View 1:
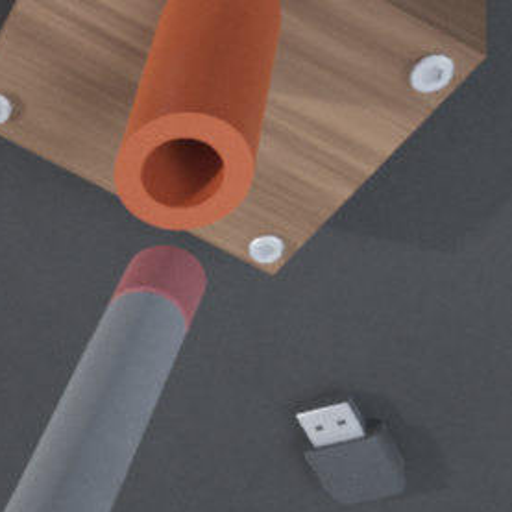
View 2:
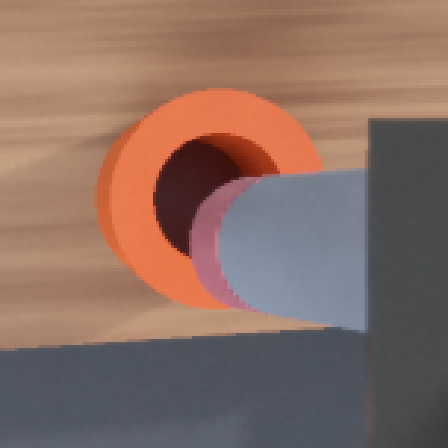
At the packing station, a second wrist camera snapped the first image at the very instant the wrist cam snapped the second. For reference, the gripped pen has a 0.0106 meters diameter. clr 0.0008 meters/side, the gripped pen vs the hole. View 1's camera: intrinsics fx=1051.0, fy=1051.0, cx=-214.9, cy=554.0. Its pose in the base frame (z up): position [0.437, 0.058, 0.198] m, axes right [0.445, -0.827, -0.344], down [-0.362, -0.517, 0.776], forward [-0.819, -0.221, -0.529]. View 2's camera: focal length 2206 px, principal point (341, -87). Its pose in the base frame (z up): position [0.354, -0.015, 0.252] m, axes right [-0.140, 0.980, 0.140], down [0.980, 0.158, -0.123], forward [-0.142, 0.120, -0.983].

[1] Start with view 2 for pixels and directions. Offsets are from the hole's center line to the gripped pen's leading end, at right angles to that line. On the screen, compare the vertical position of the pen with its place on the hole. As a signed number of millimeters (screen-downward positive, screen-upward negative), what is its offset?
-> +3.4 mm
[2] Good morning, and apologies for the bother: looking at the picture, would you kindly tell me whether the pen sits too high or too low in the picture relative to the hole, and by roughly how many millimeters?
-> Too low, by 3.4 mm
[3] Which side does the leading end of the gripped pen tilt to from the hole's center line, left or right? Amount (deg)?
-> Left, 7 degrees
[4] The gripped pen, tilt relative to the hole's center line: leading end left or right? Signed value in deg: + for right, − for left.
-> -7
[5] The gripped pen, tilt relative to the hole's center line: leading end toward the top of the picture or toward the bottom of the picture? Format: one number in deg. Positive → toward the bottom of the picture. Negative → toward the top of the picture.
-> 1
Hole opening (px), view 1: (182, 173)
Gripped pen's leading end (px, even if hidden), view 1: (167, 275)
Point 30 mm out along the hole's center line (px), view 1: (150, 300)
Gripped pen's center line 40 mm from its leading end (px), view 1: (75, 472)
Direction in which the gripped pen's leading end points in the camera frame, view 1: [0.46, -0.72, 0.53]
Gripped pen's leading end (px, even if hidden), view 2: (251, 243)
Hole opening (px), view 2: (219, 199)
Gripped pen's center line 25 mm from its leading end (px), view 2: (334, 247)
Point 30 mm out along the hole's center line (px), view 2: (252, 200)
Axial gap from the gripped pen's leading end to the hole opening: 28.2 mm
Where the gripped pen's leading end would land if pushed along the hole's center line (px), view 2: (221, 236)
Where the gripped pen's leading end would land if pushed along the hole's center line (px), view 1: (195, 156)
